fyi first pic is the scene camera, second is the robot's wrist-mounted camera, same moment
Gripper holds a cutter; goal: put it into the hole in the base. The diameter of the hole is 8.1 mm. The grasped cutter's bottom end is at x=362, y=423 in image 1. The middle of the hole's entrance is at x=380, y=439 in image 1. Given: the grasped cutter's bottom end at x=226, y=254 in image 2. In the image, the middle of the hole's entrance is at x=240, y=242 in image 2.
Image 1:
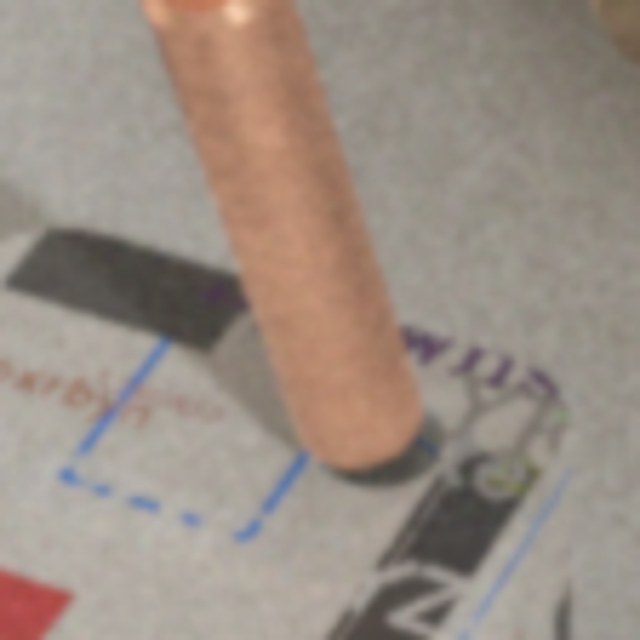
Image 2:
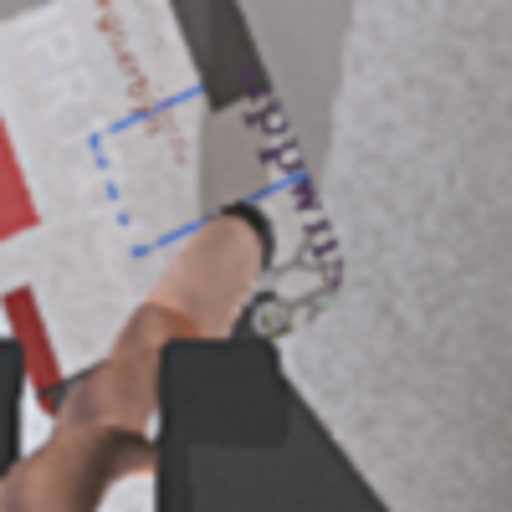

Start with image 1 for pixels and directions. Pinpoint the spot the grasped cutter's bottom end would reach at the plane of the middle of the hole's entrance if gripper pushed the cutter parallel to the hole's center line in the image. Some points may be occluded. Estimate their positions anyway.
x=364, y=457
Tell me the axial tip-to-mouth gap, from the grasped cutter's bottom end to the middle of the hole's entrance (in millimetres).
3.0
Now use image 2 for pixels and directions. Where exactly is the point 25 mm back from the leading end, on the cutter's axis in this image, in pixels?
x=191, y=308
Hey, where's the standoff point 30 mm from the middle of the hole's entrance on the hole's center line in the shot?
x=268, y=307
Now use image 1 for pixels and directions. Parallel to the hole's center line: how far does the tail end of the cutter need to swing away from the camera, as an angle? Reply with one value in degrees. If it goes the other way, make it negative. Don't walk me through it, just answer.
7
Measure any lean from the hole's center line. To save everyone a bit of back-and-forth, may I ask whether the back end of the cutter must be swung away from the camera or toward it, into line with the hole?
Away
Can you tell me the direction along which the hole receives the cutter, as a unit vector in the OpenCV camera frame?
[0.07, 0.70, 0.71]
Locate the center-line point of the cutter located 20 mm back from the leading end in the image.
x=289, y=209
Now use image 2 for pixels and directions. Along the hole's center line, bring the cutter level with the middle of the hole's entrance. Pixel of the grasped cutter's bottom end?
x=224, y=248
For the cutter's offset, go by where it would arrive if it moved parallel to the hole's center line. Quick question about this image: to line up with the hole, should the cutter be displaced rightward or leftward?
It should be displaced rightward.
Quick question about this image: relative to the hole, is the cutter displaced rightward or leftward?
It's displaced leftward.
